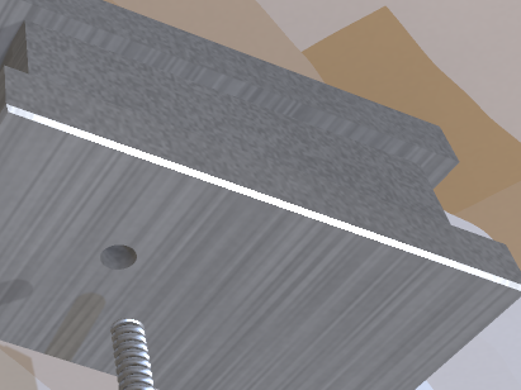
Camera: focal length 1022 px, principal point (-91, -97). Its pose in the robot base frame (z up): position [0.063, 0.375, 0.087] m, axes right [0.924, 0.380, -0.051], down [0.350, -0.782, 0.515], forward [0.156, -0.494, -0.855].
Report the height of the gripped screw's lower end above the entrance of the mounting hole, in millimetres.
7 mm
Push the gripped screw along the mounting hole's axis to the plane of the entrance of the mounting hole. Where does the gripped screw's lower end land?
(117, 258)
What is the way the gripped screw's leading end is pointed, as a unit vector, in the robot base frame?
[0.00, 0.00, -1.00]
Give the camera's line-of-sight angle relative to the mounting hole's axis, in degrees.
50 deg
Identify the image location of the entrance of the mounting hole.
(118, 257)
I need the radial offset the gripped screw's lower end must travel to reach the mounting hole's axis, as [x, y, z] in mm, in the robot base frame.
[0.0, 0.2, 0.0]
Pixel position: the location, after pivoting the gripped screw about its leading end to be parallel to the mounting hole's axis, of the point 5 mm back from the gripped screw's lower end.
(135, 380)
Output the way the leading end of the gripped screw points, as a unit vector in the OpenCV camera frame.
[0.05, -0.52, 0.86]
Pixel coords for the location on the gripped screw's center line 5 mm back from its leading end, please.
(135, 380)
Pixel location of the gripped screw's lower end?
(127, 327)
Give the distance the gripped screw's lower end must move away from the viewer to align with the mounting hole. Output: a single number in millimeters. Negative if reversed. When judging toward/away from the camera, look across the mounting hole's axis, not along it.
0
